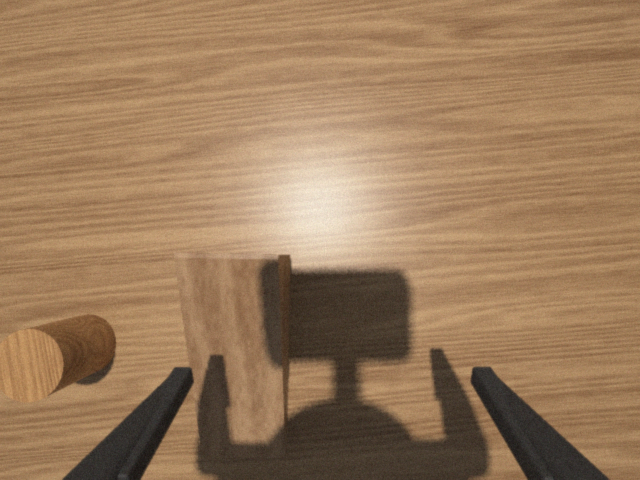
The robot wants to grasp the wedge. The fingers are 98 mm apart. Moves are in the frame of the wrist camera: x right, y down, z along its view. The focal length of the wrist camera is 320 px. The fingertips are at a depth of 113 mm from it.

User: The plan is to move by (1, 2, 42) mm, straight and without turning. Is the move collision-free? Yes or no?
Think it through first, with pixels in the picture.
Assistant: Path of the gripper's tip: (330, 374) to (330, 342)
Height above the table: 56 mm to 14 mm
After 31 mm, a finger hits the wedge at (220, 344).
Answer: No
